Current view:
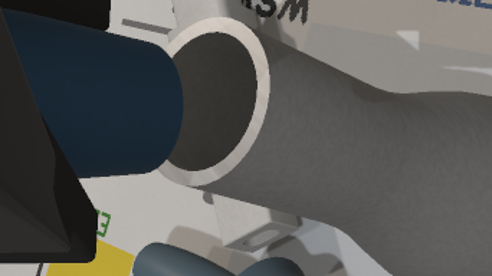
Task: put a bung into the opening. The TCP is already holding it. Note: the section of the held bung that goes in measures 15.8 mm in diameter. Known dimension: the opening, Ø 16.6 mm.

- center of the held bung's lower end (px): (141, 108)
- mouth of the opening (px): (202, 101)
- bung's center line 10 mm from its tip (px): (57, 101)
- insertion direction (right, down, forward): [0.61, 0.13, 0.78]
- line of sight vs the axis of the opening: 46°
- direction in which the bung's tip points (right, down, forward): [0.69, -0.04, 0.72]
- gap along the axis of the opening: 12.5 mm
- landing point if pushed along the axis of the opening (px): (221, 135)
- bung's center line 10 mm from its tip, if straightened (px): (65, 82)

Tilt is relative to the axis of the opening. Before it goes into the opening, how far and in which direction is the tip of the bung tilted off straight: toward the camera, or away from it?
3° toward the camera

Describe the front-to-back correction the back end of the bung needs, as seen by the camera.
Leaning toward the camera

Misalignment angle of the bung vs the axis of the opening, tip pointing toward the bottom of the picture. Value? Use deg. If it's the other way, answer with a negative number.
-11

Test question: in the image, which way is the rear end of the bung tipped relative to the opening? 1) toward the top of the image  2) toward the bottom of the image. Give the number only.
2

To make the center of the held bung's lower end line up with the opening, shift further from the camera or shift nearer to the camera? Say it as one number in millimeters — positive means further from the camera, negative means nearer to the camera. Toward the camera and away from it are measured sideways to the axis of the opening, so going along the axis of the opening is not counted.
4.7

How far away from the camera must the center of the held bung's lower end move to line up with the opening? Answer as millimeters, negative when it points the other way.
4.7
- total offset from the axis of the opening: 5.5 mm
